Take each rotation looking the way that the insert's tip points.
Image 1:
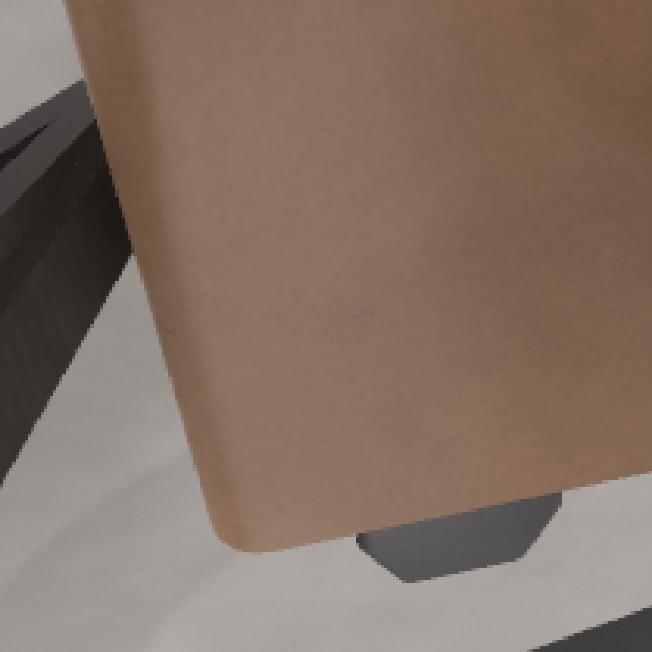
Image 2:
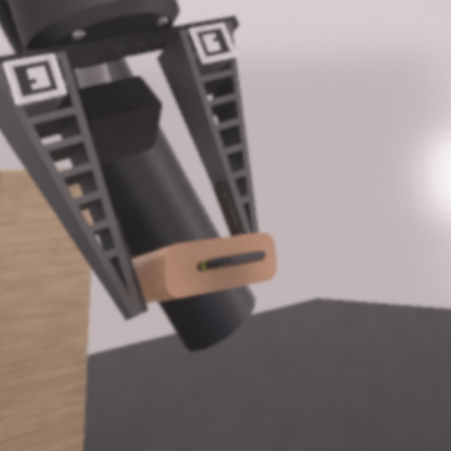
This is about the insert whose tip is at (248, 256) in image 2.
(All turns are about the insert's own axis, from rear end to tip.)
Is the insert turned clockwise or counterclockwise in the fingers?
Counterclockwise

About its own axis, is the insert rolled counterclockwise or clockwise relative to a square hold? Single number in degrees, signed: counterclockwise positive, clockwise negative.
14.9

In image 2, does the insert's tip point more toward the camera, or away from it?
Toward
